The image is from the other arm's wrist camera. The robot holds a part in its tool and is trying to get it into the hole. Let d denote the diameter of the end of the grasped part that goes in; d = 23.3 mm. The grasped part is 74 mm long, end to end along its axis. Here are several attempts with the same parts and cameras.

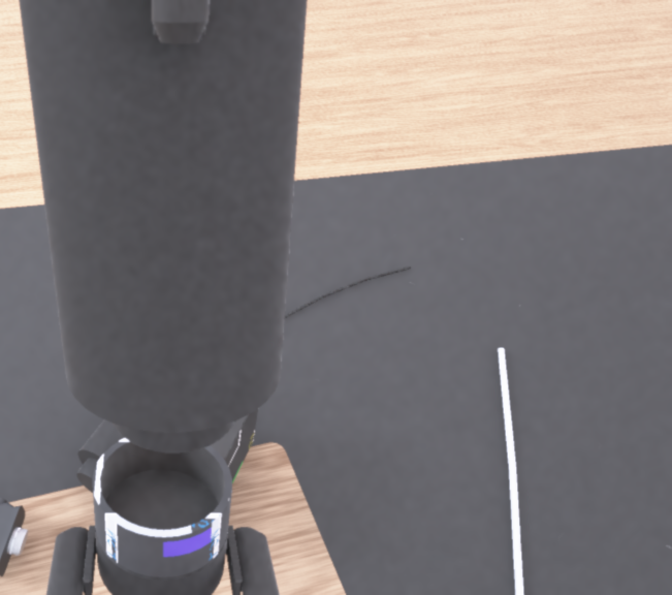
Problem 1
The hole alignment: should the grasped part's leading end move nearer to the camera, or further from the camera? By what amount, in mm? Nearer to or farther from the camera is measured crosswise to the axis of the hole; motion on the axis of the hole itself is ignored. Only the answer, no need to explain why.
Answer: Further, 1.3 mm
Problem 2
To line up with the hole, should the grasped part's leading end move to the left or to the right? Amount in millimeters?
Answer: Left, 1.9 mm
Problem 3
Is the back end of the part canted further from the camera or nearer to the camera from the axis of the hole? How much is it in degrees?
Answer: Further, 2 deg

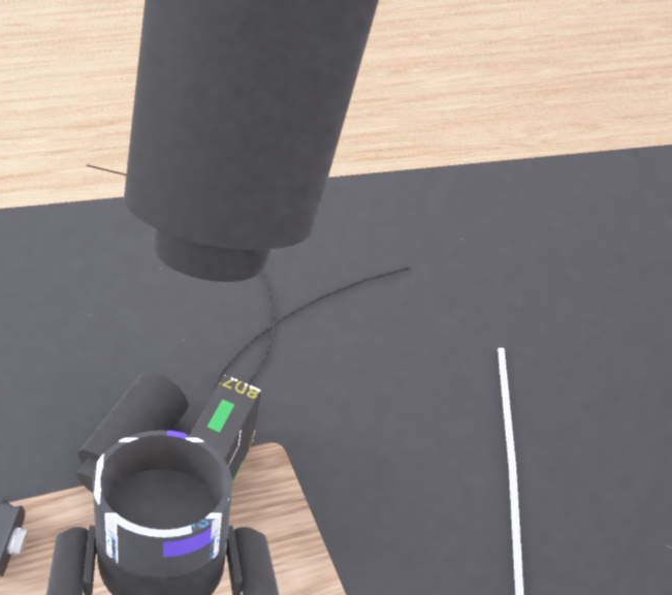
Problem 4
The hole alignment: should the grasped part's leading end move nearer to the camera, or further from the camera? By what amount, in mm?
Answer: Nearer, 24.3 mm
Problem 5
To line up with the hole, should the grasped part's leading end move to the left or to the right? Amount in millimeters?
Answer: Left, 7.5 mm
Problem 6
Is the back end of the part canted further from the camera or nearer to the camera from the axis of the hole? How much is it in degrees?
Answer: 0 deg

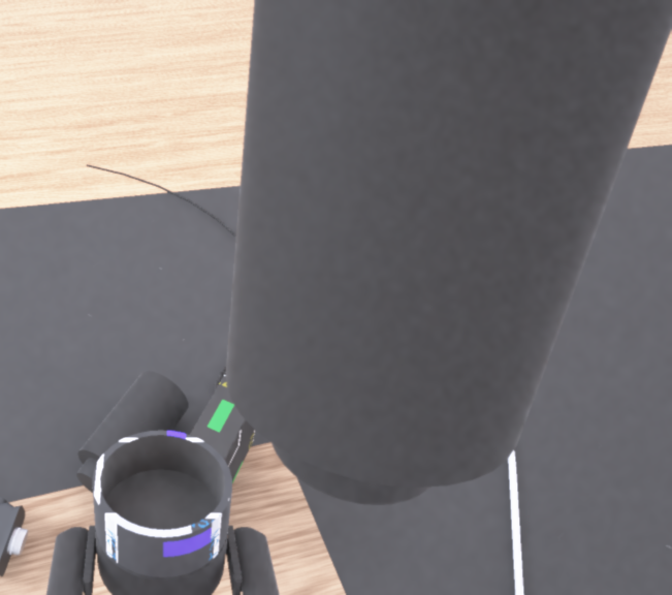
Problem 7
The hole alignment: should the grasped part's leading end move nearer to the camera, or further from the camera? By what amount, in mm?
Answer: Further, 15.5 mm
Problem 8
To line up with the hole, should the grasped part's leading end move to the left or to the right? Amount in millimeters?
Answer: Left, 29.8 mm
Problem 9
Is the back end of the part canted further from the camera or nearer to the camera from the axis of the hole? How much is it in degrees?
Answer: Further, 2 deg

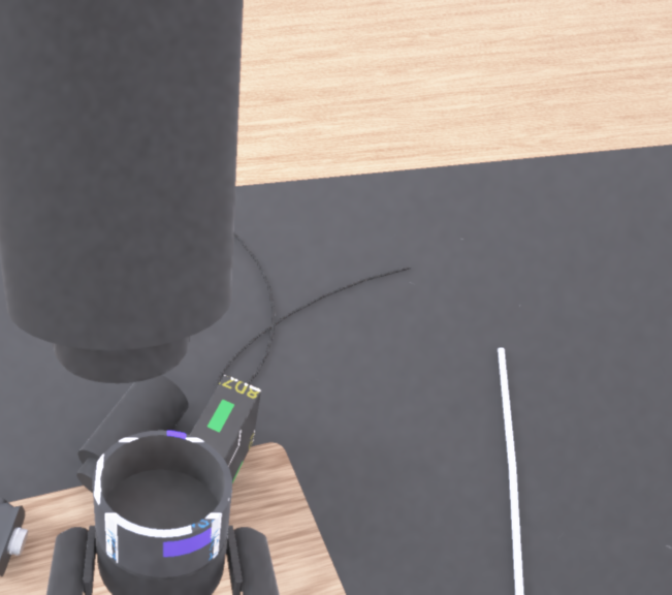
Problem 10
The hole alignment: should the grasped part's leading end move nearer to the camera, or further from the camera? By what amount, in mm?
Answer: Nearer, 0.4 mm
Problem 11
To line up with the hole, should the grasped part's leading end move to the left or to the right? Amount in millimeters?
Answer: Right, 7.3 mm
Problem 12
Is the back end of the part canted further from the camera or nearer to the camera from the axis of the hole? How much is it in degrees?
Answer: Further, 4 deg

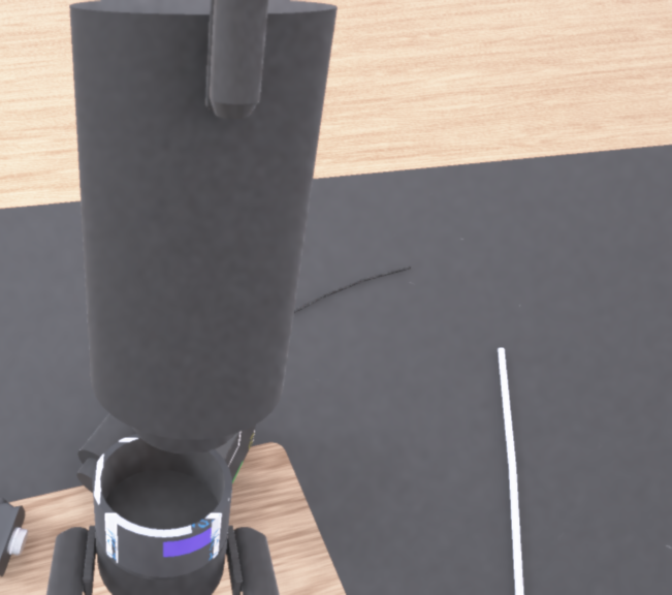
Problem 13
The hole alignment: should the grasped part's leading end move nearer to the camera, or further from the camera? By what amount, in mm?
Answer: Nearer, 7.8 mm
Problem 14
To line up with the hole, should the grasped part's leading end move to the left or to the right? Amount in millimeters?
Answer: Left, 4.0 mm
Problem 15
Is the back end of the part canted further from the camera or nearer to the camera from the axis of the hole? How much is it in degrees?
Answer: 0 deg

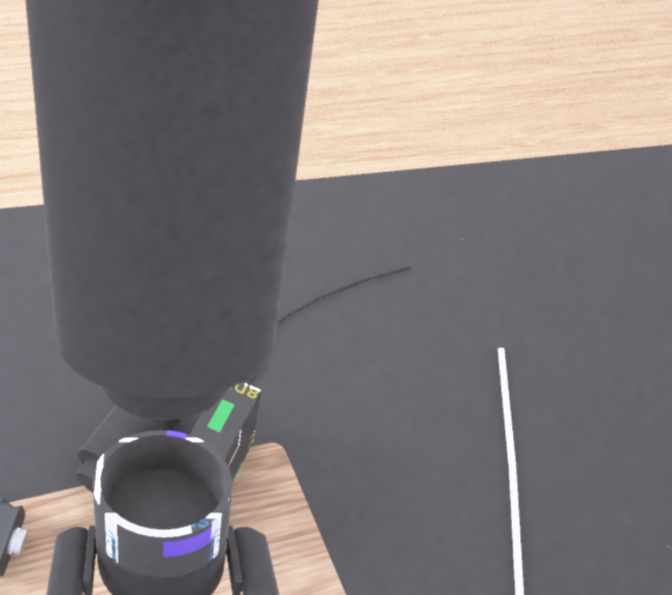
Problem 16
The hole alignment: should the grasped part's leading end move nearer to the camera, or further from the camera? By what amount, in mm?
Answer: 0.0 mm
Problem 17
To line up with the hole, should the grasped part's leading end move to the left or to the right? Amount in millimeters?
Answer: 0.0 mm
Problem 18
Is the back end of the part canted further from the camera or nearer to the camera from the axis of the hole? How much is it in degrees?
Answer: 0 deg

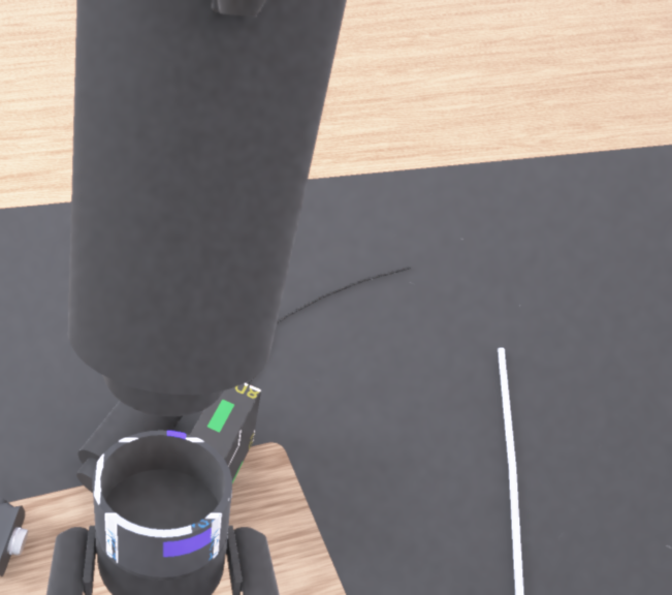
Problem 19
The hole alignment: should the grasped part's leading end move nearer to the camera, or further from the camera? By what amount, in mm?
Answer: Nearer, 5.9 mm
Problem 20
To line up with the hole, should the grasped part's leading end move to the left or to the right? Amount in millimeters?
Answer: Right, 0.1 mm
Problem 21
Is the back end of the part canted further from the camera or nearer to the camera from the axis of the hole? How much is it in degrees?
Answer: Further, 2 deg

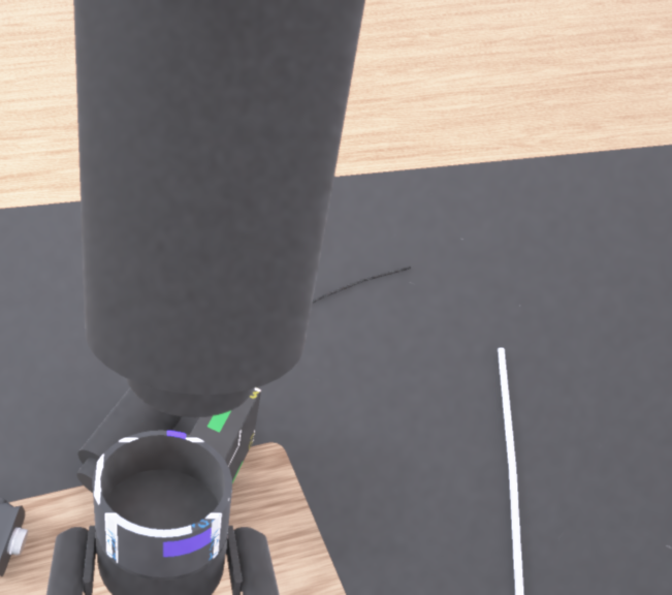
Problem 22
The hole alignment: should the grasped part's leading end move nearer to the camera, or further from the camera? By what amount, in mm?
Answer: Nearer, 0.4 mm
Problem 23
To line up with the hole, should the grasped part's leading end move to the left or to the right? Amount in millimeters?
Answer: Left, 4.6 mm
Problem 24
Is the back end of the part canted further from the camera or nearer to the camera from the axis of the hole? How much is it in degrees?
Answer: Further, 1 deg
